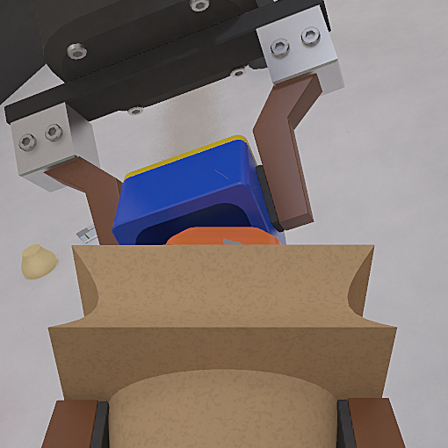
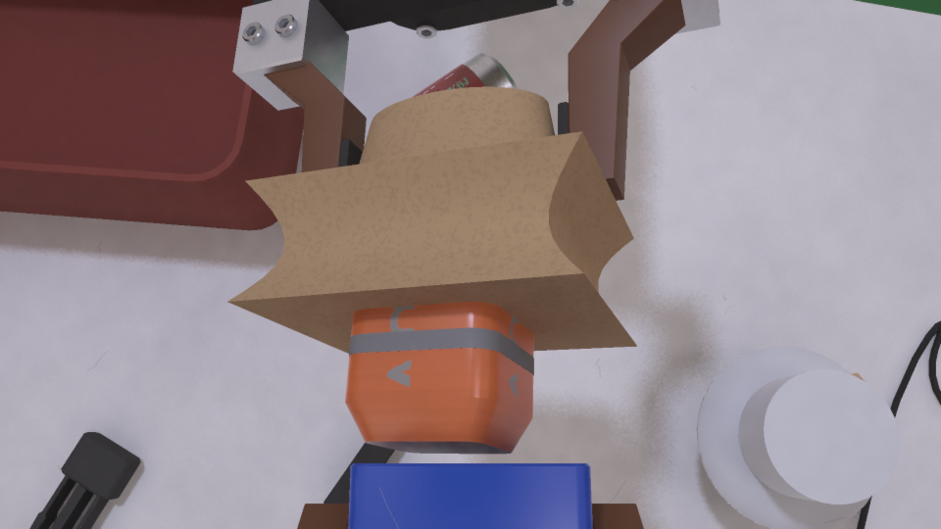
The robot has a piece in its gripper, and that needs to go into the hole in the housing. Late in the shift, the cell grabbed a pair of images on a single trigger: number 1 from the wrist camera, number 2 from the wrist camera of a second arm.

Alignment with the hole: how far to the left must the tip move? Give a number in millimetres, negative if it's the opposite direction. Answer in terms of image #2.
-4.9
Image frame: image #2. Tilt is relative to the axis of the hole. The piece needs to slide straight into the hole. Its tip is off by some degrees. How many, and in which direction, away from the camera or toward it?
4 degrees, toward the camera.
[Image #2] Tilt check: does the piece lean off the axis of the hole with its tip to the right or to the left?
Left
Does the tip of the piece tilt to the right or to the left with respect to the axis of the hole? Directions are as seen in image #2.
Left
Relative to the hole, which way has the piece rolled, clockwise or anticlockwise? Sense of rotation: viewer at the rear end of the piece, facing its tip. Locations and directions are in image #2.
Clockwise
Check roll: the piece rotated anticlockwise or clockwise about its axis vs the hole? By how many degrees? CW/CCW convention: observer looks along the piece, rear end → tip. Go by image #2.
Clockwise, 21°
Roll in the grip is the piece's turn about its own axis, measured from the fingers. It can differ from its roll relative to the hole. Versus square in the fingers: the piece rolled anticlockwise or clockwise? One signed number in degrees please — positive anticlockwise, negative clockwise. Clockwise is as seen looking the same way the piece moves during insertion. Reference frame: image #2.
0
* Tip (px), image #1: (223, 260)
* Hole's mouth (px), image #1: (204, 260)
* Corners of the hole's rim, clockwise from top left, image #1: (127, 234), (238, 196), (278, 285), (175, 317)
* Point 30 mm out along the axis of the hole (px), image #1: (202, 350)
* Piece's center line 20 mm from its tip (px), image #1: (223, 323)
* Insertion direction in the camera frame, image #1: [-0.01, -0.54, 0.84]
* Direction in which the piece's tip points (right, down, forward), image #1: [0.00, -0.60, 0.80]
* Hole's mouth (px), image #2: (470, 463)
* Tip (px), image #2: (440, 447)
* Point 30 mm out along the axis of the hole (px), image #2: (470, 283)
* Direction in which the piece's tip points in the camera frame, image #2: [-0.04, 0.94, -0.33]
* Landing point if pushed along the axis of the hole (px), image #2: (440, 463)
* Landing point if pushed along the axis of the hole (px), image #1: (223, 254)
